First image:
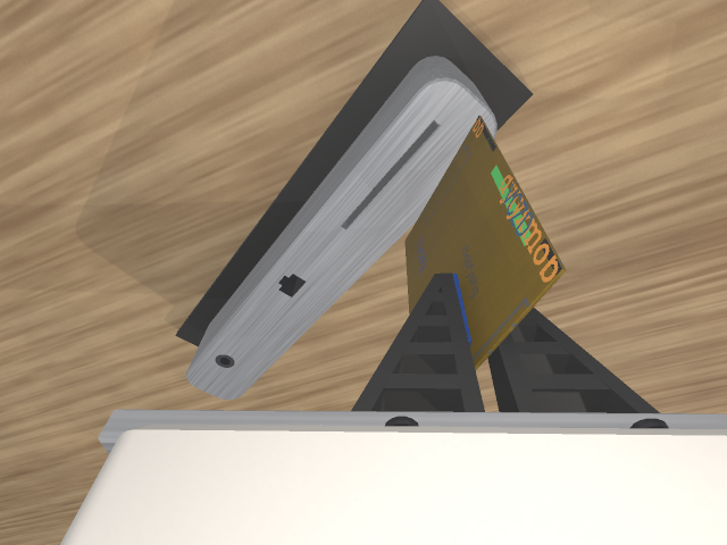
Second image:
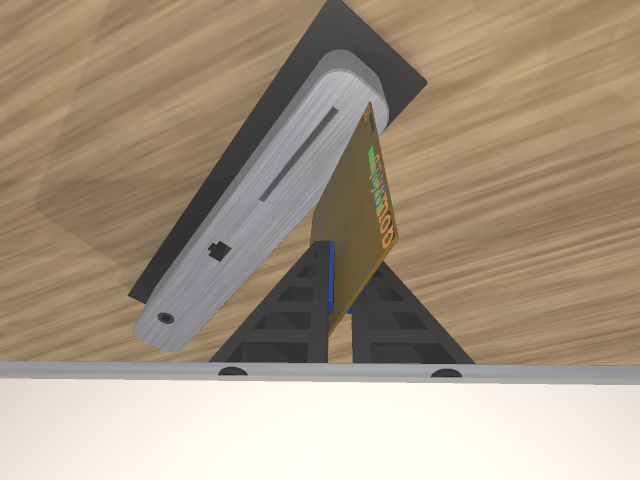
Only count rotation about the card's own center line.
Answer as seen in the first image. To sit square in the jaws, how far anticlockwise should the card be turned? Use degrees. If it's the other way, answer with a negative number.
26
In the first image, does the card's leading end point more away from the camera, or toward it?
away
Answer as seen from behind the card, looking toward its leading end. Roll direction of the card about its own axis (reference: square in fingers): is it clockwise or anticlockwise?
clockwise
